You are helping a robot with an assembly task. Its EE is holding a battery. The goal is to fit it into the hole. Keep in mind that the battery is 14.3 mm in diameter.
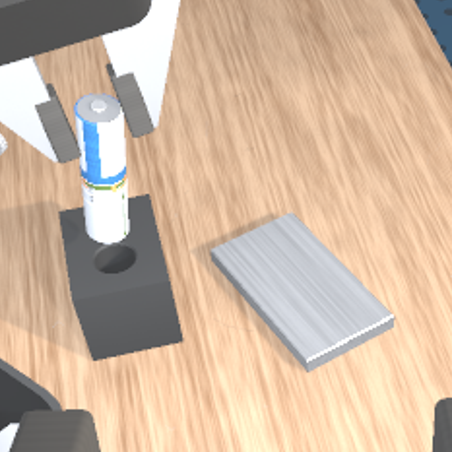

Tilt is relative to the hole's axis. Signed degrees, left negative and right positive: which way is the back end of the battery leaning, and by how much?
+8°

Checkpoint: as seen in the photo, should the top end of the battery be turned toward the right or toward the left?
left

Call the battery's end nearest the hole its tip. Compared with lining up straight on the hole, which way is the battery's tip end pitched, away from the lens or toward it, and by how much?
Away from the lens, 6°

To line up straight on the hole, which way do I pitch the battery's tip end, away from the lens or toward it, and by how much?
Toward the lens, 6°
